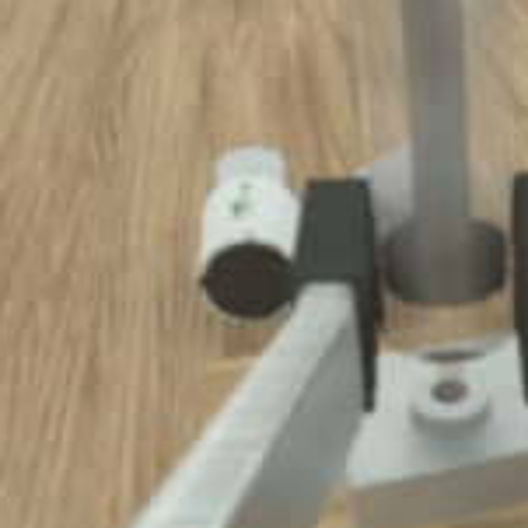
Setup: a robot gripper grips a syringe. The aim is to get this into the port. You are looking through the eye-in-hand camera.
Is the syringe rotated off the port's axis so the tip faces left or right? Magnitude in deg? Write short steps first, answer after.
Tip at (452,394)
50 mm back along its center line: (436,96)
If it were straight, that would be at (441,109)
The difference has a component of 4.4 px left
At about 7.22 px/mm, that's 4.4 / 7.22 = 0.6 mm
Its back end leans asin(0.6 / 50) = 1° that way, so its tip points right
Answer: Right, 1°
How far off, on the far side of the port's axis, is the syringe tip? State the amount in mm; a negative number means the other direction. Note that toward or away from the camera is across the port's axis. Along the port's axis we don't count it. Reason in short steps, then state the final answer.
Tip at (452,394), port at (449,391)
Gap along the axis ≈ 6.5 mm
Pushed straight in, it lands at (453,424)
Its miss has a component of 33.8 px towards the camera
Scale that way ≈ 3.97 px/mm
Offset = 33.8 / 3.97 = 8.5 mm
Answer: -8.5
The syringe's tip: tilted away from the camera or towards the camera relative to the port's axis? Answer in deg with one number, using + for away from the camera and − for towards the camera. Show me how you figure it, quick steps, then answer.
Tip at (452,394)
50 mm back along its center line: (436,96)
If it were straight, that would be at (441,109)
The difference has a component of 15.1 px away from the camera
At about 3.04 px/mm, that's 15.1 / 3.04 = 5.0 mm
Its back end leans asin(5.0 / 50) = 6° that way, so its tip points towards the camera
Answer: -6
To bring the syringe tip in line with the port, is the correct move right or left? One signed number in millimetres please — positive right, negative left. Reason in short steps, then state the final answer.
Tip at (452,394), port at (449,391)
Gap along the axis ≈ 6.5 mm
Pushed straight in, it lands at (453,424)
Its miss has a component of 2.8 px right
Scale that way ≈ 6.02 px/mm
Offset = 2.8 / 6.02 = 0.5 mm
Answer: -0.5
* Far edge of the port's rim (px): (448,379)
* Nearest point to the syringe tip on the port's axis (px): (448,361)
